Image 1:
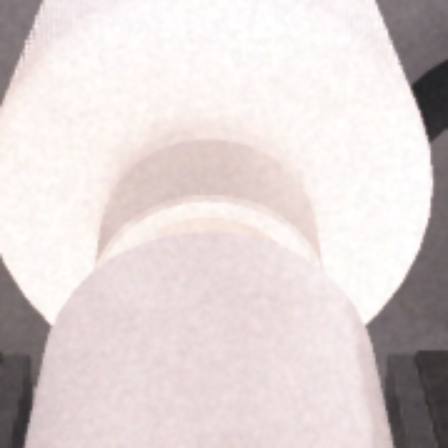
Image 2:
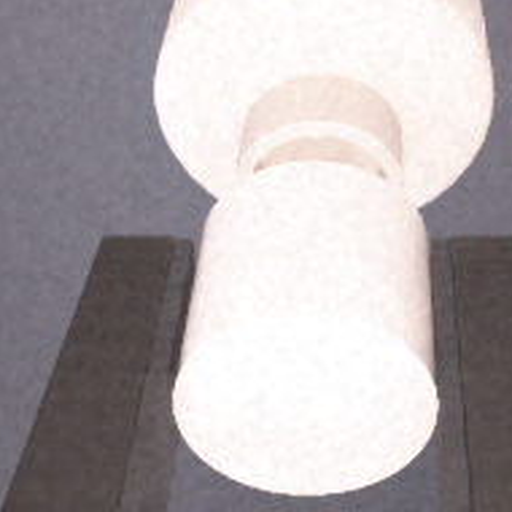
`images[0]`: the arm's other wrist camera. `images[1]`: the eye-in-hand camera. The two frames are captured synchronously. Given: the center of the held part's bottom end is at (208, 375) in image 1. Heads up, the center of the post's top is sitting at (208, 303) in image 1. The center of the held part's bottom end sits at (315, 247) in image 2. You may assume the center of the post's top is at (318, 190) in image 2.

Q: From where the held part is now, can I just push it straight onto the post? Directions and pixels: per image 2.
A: Yes. It's lined up and straight, so guide it straight on.
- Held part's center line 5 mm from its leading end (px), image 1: (208, 424)
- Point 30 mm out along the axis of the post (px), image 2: (305, 401)
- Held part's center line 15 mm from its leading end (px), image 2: (308, 354)
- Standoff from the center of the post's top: 9 mm
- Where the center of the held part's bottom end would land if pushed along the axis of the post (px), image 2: (318, 192)
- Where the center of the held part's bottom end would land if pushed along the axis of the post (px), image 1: (208, 300)
